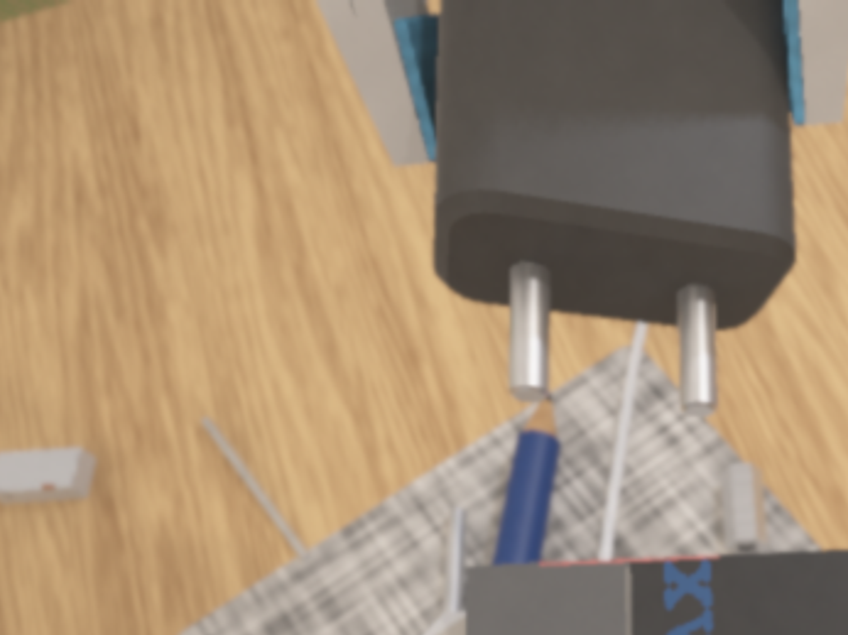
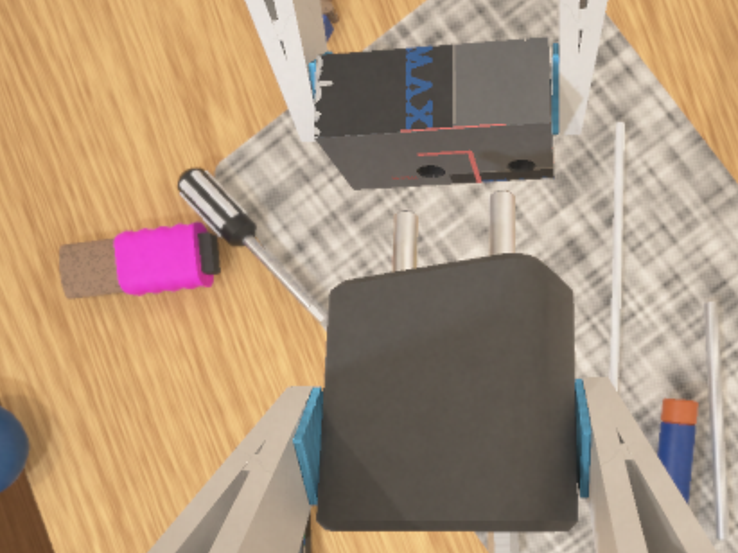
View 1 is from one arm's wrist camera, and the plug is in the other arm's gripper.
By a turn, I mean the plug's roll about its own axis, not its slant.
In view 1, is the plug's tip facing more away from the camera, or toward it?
toward

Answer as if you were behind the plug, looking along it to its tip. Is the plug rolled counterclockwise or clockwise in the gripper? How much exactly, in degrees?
counterclockwise, 23°
